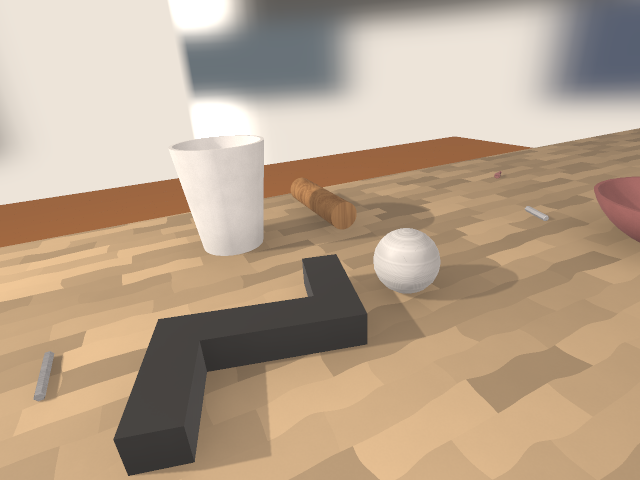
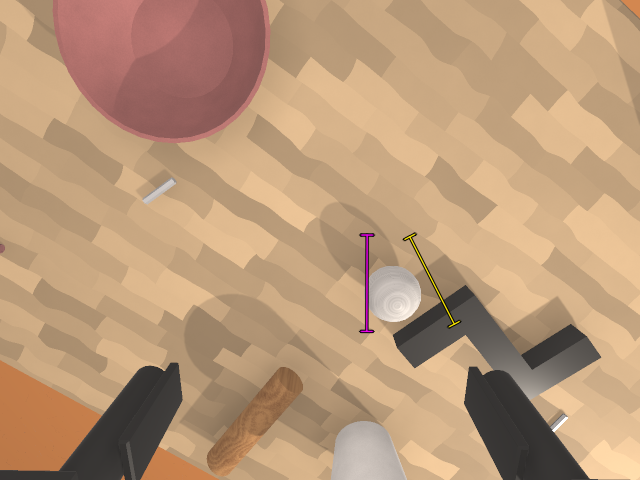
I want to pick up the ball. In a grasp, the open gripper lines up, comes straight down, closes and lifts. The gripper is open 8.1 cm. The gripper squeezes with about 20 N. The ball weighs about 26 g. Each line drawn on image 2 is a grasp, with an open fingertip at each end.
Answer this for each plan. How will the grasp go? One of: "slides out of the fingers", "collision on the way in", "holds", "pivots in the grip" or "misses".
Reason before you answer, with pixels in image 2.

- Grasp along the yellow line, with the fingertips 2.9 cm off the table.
Open fingertips: (409, 236) and (454, 324)
Way in: clear.
Between the pads: nothing. They close 0.4 cm to the side of it.
Answer: misses
